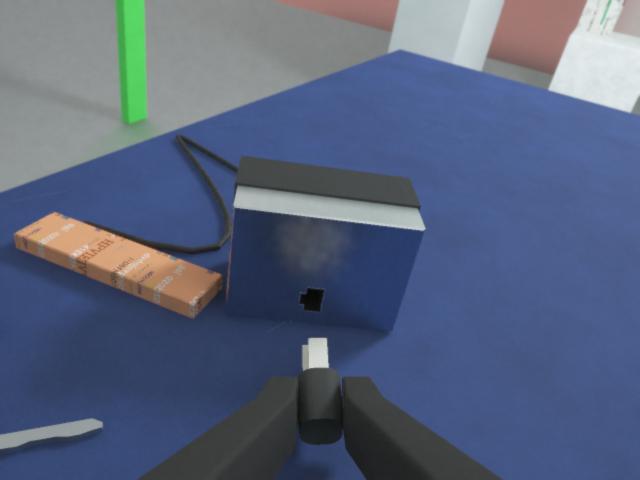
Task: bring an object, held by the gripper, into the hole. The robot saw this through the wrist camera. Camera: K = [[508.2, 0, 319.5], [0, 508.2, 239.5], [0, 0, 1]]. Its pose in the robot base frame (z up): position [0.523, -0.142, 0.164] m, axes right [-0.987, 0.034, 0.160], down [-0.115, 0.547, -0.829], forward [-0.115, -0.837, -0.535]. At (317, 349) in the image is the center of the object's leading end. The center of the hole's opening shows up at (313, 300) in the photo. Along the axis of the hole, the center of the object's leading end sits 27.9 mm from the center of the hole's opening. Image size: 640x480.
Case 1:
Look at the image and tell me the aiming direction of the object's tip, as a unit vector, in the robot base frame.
[0.00, -1.00, 0.00]
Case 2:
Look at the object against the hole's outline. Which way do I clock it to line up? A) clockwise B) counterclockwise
A
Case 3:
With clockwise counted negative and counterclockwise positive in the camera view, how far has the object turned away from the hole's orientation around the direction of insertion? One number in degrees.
+9°
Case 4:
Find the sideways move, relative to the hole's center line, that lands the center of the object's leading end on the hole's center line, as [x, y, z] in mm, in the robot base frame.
[0.8, 0.0, 0.0]
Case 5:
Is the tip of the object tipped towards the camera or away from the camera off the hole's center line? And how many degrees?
0°
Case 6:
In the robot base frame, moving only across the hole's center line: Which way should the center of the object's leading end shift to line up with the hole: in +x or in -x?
+x
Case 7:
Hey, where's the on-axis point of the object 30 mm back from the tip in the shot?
(320, 417)
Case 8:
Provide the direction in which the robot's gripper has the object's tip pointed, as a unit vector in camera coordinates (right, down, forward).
[-0.03, -0.55, 0.84]
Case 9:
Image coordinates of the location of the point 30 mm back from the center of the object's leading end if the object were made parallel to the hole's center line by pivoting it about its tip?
(320, 417)
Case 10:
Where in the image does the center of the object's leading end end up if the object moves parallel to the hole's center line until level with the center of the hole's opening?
(315, 300)
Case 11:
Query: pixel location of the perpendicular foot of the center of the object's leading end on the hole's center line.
(315, 348)
